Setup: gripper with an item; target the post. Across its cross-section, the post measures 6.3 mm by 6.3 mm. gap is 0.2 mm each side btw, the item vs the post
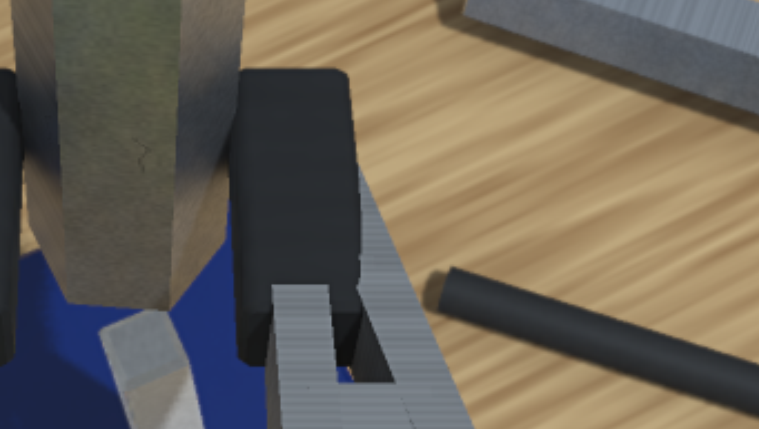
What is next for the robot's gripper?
Swing the item's tail end 8° to the left and 7° toward the viewer, pivoting on its bottom. Twist it 3° clockwise, as seen from its tail end. Shift the item 1.0 mm to the left and 0.9 mm away from the viewer. Then slide it straight on.

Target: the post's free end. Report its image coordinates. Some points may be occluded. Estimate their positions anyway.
(142, 344)

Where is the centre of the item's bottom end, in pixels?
(126, 234)

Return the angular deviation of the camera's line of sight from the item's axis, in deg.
32

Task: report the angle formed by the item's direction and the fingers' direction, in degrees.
90

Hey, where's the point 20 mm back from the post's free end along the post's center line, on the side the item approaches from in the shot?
(118, 255)

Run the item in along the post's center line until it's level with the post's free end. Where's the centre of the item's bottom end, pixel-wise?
(156, 350)

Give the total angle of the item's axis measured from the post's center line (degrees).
11
